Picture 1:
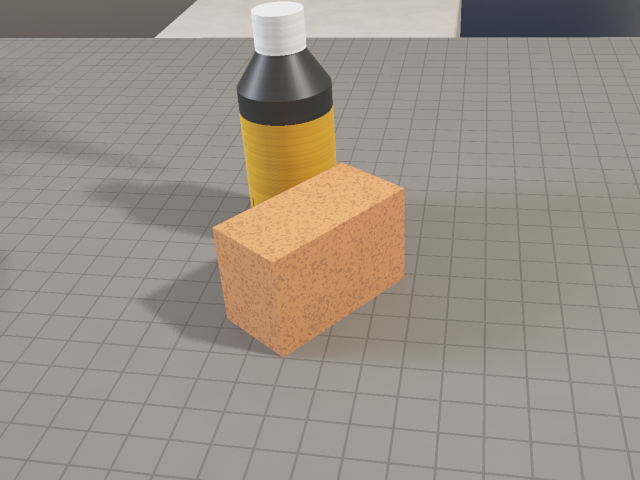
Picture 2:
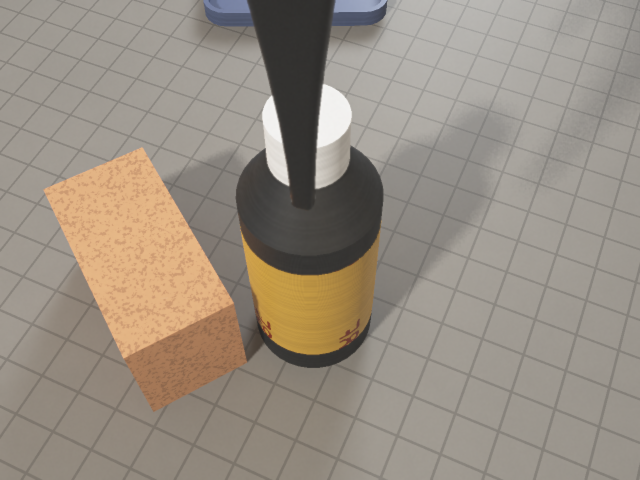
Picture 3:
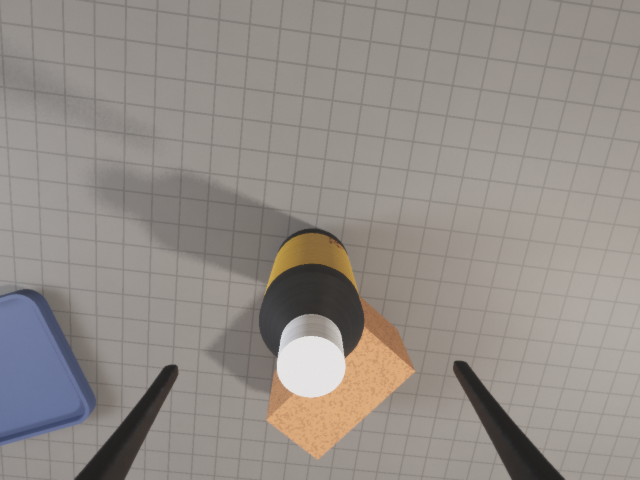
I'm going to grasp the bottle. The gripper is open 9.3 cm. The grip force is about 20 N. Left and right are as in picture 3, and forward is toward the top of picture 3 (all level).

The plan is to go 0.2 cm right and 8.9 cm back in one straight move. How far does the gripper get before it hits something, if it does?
All the way
